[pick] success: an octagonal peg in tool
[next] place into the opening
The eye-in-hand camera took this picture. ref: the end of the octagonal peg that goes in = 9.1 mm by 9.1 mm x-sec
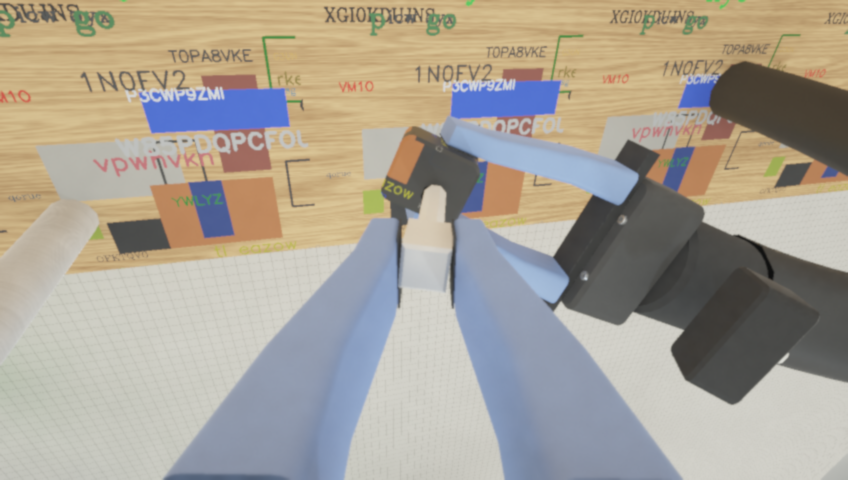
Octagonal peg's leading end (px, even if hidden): [434, 195]
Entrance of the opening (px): [433, 196]
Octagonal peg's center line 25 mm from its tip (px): [432, 214]
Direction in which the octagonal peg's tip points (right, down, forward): [0.06, -0.38, 0.92]
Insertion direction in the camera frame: [0.03, -0.40, 0.92]
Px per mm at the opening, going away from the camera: 2.2
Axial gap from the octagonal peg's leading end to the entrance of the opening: 2.9 mm
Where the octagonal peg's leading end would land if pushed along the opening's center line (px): [435, 193]
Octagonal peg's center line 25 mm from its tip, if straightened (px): [434, 215]
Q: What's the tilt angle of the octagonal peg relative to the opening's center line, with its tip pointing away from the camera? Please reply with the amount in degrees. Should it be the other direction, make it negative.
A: 0.7
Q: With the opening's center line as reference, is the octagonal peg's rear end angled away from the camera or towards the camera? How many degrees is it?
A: 0.7° towards
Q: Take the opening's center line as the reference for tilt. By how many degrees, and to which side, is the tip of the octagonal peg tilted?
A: 1.9° to the right
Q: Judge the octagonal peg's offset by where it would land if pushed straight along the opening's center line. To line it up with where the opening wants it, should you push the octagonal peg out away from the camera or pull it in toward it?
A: Push out
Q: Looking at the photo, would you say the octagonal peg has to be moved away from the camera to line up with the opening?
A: Yes
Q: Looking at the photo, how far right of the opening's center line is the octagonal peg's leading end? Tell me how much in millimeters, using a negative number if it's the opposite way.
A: 0.6
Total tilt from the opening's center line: 2.1°
